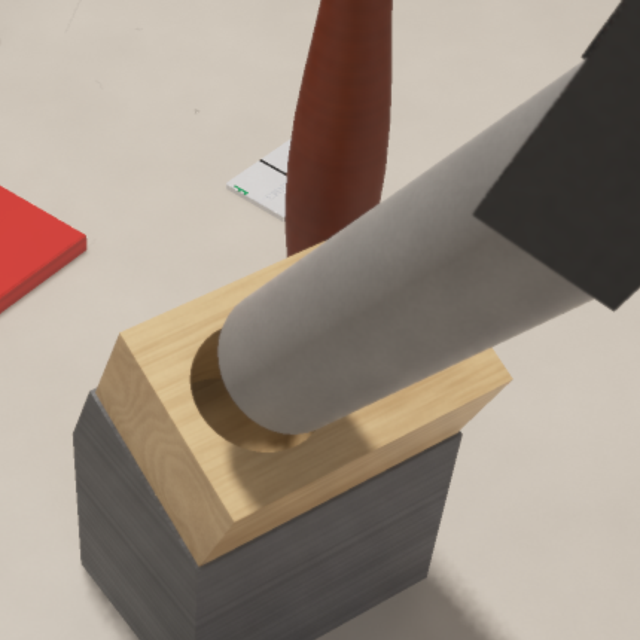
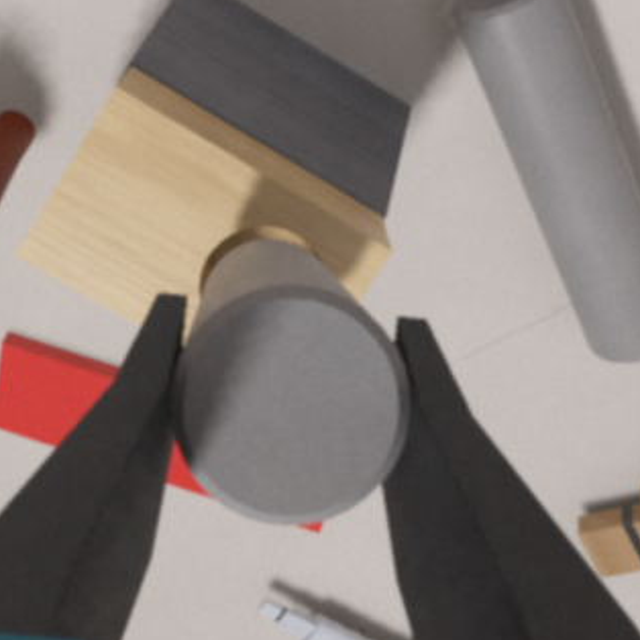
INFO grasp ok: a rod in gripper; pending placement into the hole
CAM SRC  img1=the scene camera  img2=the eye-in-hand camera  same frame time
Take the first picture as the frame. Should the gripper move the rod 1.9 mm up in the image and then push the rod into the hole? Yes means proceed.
No. Swing the rod's back end 11° left and 8° up in the image, pivoting on its leading end. Then make that move, and slide it straight in.
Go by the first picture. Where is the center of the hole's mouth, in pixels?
(259, 385)
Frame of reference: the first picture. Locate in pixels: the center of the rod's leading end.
(281, 363)
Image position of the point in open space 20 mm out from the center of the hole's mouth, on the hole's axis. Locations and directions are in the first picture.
(290, 339)
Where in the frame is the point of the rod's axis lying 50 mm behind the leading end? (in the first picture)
(437, 273)
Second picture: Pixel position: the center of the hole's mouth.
(263, 288)
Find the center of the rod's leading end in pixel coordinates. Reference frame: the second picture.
(269, 305)
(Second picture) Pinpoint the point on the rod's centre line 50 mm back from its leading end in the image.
(276, 336)
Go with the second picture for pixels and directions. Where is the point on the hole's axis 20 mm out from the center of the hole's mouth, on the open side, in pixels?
(261, 320)
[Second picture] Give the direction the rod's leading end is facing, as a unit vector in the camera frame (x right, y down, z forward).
[-0.04, 0.03, 1.00]
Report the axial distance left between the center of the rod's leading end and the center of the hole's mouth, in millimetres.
13.9 mm
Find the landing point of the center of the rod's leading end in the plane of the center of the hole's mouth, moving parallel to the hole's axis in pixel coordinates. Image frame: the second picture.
(270, 283)
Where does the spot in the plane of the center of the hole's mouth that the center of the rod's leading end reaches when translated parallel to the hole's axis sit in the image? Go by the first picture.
(260, 394)
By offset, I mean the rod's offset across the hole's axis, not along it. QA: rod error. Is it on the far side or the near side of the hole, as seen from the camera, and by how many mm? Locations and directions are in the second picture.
Near side, 1.1 mm
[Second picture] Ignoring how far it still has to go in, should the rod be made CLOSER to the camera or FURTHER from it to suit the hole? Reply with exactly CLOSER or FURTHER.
FURTHER
